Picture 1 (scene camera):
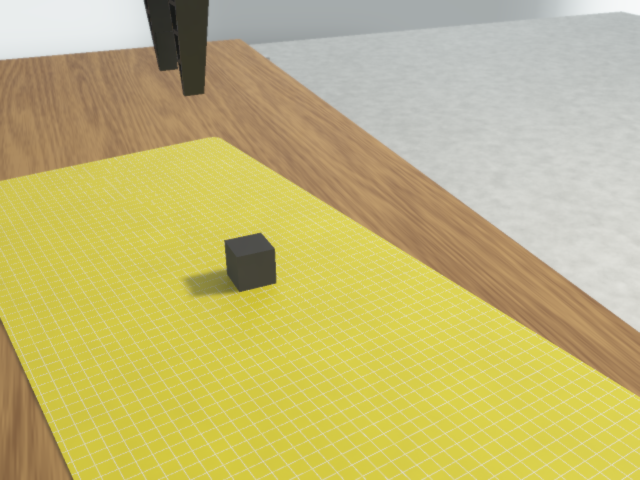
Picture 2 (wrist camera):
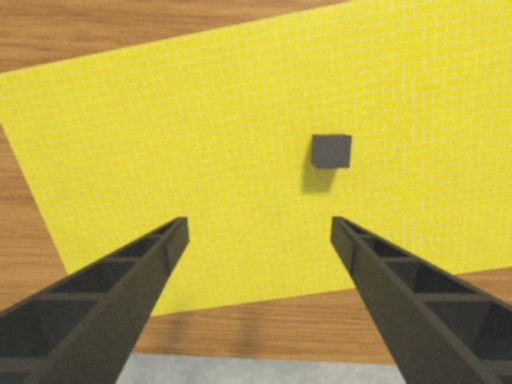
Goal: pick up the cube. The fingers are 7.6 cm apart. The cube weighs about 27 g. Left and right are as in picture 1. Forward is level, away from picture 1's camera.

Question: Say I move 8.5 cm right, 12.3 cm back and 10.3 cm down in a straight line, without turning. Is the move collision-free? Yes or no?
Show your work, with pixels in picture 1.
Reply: Path of the gripper's tip: [180, 81] to [287, 273]
Height above the table: 14.6 cm to 4.3 cm
Nothing is in the way.
Answer: Yes
